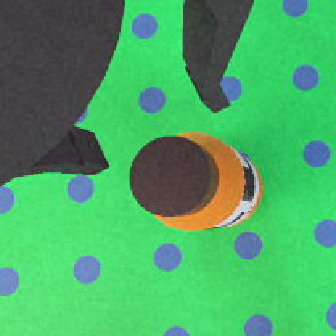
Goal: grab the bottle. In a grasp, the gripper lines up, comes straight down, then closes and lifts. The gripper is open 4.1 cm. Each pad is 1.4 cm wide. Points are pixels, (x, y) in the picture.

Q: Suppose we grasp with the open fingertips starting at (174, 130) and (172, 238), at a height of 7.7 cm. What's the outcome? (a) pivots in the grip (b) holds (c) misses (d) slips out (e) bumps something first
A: b
